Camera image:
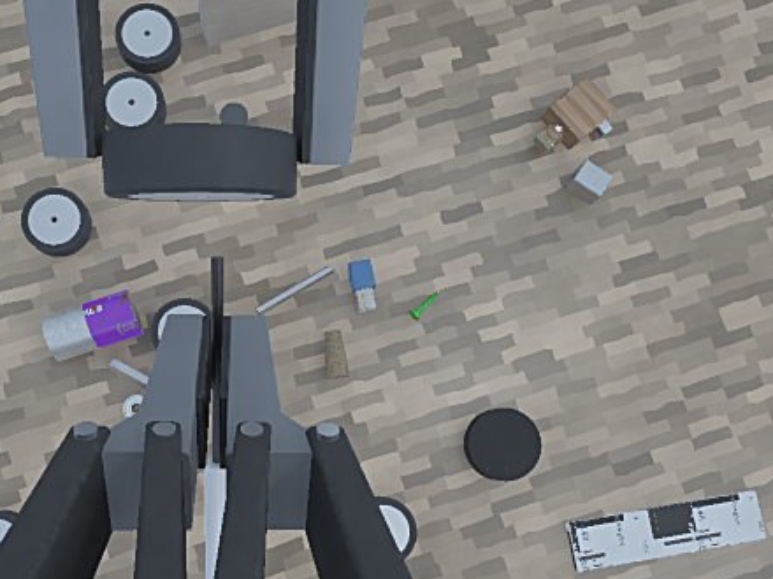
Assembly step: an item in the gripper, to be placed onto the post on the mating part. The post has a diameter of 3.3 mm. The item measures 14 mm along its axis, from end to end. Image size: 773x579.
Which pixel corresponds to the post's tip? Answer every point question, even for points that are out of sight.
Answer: (217, 257)
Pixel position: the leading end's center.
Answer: (202, 197)
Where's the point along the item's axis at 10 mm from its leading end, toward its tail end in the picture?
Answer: (200, 154)
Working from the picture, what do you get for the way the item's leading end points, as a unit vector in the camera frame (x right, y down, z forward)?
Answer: [0.01, 0.97, 0.23]
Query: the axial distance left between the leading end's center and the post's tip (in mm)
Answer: 16
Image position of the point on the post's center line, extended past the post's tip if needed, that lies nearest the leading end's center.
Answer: (217, 196)
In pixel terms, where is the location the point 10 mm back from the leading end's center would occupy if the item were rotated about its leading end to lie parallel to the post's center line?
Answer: (201, 154)
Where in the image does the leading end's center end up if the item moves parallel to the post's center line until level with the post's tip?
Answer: (202, 259)
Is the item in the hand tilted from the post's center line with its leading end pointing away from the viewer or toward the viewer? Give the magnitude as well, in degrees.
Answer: 9° toward
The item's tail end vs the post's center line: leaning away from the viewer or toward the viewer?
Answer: away
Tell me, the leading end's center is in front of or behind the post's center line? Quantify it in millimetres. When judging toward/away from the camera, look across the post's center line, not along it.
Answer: Hard to tell from this view: probably between 7 mm in front and 4 mm behind. A closer look or another angle would help.
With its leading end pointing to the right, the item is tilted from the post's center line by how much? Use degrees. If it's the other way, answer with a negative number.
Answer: 1
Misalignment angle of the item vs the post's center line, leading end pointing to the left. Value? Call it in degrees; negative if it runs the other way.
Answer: -1
